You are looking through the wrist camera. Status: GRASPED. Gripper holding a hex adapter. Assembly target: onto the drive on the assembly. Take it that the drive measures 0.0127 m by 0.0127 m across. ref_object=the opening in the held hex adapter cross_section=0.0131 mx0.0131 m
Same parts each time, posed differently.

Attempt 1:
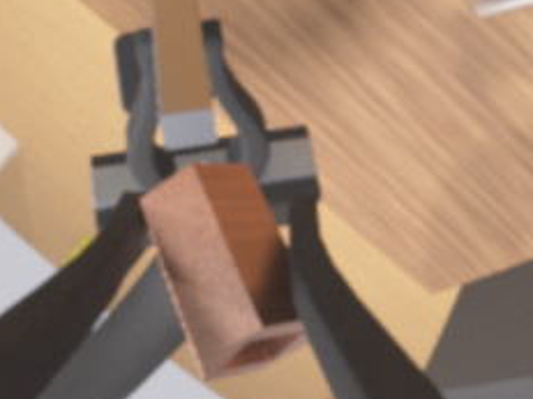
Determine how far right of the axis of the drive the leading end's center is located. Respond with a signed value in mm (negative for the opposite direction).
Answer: -0.2
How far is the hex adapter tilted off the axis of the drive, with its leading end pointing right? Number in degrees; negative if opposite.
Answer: -12
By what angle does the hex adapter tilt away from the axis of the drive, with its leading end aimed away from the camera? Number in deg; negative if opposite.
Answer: 0
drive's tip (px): (188, 130)
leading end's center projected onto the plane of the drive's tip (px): (186, 117)

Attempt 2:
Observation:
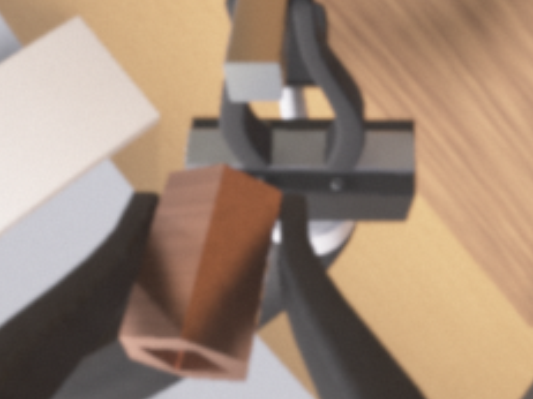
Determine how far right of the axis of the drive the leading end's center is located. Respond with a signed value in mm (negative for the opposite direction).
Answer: -2.4
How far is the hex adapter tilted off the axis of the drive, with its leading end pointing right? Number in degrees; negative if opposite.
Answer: 5
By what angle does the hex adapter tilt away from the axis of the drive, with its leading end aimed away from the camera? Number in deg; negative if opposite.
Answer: -1
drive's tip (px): (253, 83)
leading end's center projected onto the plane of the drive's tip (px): (241, 94)

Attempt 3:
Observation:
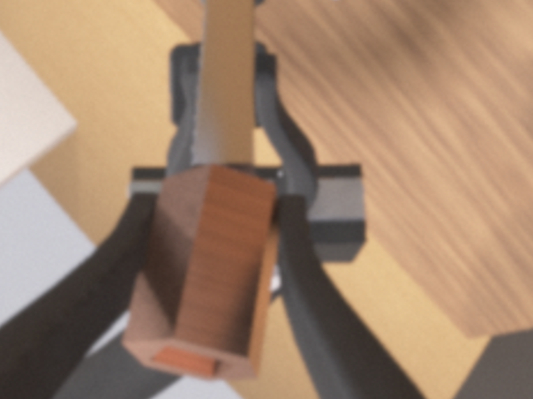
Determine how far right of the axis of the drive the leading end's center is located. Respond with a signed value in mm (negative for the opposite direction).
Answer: 0.0
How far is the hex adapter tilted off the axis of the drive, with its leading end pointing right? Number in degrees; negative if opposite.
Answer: 8
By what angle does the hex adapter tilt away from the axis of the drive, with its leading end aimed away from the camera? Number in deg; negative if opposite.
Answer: -1
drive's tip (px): (224, 180)
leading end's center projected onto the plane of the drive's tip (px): (224, 180)

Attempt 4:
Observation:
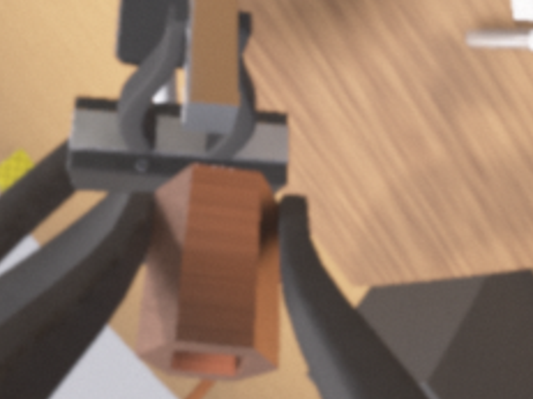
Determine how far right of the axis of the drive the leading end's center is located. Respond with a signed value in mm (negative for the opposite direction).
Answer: 2.4
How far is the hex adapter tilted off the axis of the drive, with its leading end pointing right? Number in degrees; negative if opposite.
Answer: 4
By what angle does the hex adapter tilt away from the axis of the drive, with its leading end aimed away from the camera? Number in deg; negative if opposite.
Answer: 6
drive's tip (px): (209, 118)
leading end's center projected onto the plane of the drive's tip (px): (219, 89)

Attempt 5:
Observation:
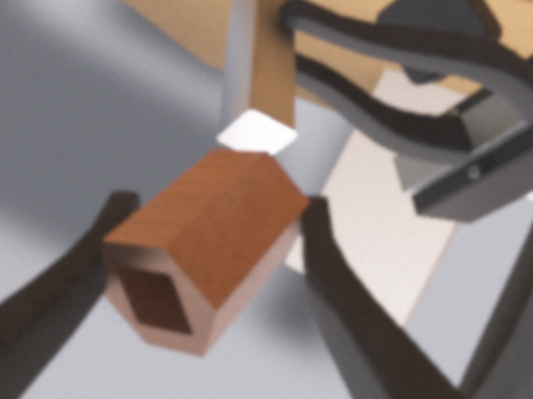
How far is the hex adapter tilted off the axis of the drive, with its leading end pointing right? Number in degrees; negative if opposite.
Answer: 27
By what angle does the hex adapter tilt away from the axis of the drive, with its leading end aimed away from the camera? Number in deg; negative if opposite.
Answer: 23
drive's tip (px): (256, 136)
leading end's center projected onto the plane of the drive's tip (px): (256, 141)

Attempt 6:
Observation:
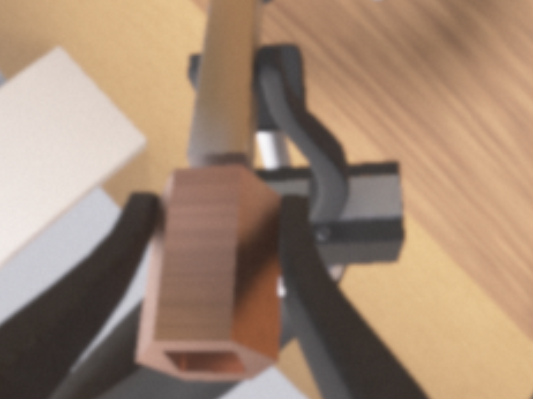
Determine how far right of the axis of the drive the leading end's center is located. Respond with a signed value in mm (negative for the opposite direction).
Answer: 0.0
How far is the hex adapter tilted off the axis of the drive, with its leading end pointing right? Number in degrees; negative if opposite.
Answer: 0
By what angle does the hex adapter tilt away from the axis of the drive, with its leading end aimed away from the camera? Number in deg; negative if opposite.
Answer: 0
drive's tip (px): (221, 171)
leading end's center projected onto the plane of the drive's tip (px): (220, 171)
